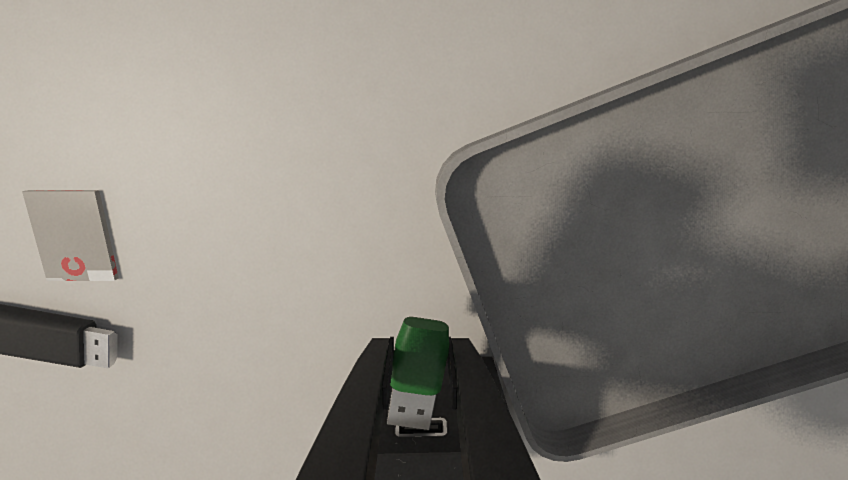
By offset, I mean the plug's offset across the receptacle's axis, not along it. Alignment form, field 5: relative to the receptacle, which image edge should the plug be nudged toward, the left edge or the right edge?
Right edge

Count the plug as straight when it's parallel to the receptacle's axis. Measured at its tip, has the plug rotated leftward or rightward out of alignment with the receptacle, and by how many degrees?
Leftward, 11°

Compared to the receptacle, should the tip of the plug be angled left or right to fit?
Right.
